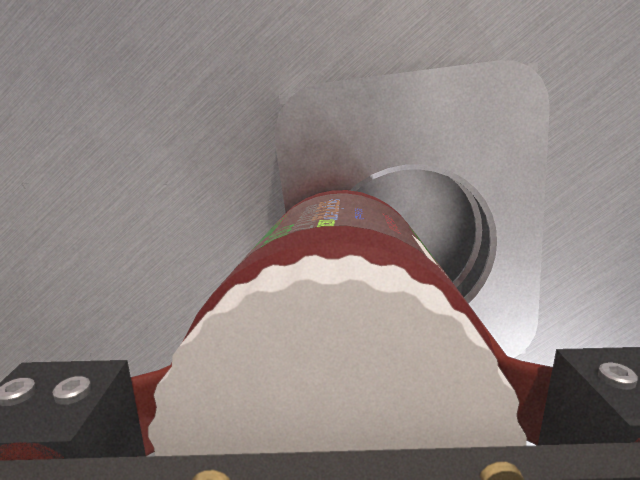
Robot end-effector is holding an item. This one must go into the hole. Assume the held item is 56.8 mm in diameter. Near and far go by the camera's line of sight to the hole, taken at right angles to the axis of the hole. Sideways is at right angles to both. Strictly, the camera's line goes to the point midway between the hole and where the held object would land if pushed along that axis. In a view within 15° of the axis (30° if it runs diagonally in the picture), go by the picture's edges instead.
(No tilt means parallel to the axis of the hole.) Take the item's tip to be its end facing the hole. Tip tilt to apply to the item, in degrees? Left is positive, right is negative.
+2°
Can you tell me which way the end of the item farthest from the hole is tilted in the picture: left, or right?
Left
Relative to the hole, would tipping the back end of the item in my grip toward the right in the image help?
Yes
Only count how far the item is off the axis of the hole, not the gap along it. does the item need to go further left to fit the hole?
no
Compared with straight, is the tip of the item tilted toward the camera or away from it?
The tip is tilted 7° away from the camera.
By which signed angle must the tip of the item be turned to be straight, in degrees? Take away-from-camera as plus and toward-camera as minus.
-7°
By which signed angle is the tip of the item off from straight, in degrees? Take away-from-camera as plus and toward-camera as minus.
+7°
